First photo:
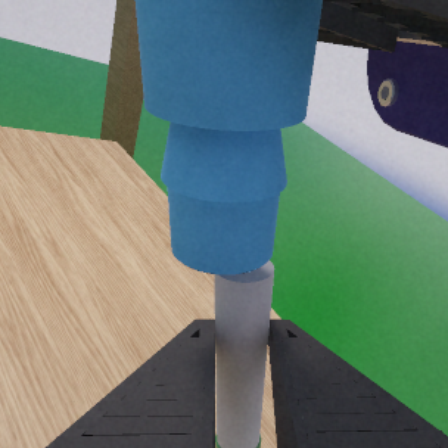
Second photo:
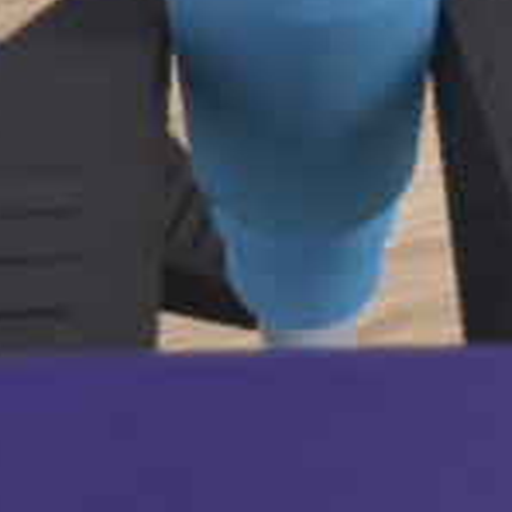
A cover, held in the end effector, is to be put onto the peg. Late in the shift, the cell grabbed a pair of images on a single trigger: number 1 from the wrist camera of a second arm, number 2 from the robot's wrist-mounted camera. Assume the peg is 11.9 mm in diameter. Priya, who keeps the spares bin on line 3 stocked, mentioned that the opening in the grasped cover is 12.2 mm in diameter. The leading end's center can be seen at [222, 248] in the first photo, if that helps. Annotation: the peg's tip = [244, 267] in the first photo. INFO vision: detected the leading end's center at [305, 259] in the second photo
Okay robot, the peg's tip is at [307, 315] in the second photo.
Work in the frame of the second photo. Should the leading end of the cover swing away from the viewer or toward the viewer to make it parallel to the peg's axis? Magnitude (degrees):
toward, 1°
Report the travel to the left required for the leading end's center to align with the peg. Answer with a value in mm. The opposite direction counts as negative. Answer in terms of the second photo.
-0.8
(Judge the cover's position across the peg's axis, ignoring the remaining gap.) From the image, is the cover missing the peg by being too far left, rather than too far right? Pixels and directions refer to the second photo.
Yes
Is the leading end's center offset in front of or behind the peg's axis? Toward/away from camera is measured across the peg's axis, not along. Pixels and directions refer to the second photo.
behind
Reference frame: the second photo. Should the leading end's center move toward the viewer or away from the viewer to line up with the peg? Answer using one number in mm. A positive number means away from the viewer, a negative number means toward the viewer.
-4.6
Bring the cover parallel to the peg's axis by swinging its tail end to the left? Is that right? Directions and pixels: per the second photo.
no
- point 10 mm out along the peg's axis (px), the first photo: [245, 217]
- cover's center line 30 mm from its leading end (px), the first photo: [228, 47]
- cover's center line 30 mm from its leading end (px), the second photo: [303, 94]
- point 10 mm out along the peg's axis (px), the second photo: [311, 271]
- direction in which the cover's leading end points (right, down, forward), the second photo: [0.01, 0.71, 0.70]
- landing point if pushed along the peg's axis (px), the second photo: [303, 280]
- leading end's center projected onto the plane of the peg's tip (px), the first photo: [222, 272]
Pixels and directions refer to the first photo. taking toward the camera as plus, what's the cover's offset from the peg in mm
+2.2 mm
